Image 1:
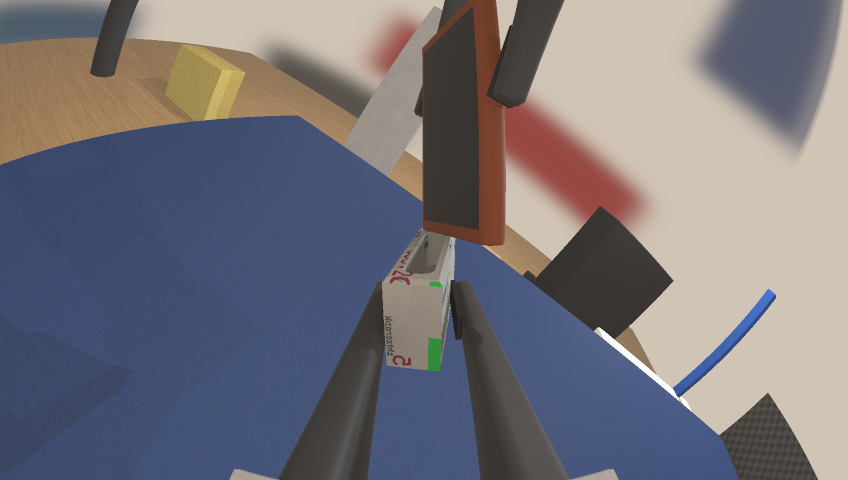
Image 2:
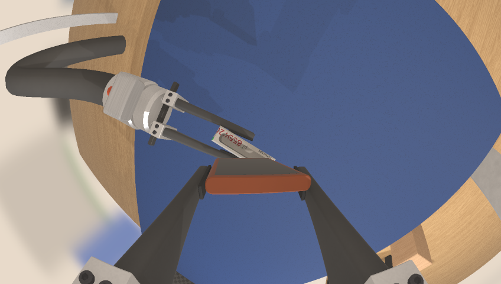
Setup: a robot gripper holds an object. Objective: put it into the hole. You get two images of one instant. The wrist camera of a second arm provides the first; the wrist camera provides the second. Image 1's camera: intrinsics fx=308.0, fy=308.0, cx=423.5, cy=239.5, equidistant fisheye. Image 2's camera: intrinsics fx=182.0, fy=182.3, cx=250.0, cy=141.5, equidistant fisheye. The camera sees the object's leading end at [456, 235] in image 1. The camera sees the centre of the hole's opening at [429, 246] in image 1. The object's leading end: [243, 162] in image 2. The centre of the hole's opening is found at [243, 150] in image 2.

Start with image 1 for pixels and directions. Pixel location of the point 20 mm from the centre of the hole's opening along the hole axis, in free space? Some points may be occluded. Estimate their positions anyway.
[430, 197]
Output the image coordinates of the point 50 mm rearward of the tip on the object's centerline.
[456, 117]
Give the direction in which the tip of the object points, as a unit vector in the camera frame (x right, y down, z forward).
[0.00, 0.99, 0.14]
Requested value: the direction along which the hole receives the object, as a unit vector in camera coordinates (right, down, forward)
[-0.01, 0.96, 0.27]
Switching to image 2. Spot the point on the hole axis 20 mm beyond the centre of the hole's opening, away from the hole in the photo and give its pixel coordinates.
[243, 151]
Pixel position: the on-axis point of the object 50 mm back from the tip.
[249, 170]
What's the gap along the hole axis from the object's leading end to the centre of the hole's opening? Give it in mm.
3.7 mm
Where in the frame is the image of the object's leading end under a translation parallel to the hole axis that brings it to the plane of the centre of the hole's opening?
[243, 162]
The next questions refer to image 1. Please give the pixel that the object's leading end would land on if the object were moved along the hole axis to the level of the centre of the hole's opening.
[456, 244]
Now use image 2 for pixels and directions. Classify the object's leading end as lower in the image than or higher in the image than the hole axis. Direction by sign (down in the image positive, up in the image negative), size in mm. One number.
12.2
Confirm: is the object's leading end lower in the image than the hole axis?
yes
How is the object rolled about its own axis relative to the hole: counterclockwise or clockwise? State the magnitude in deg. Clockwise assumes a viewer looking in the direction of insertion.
counterclockwise, 31°
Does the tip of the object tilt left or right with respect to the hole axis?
left
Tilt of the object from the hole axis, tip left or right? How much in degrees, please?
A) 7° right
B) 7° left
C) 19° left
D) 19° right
B
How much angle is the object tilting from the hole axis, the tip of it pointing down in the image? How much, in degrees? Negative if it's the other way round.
-2
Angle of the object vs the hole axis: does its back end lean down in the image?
yes
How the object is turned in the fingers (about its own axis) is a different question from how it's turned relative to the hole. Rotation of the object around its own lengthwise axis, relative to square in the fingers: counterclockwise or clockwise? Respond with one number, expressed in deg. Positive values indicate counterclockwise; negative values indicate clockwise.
0
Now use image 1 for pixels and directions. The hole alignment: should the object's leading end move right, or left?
left
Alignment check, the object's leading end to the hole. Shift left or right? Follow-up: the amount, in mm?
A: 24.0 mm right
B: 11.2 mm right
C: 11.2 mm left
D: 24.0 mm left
C
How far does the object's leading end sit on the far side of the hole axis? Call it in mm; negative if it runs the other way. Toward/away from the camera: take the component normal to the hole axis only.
4.8
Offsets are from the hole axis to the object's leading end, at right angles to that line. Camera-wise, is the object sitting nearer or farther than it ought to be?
farther
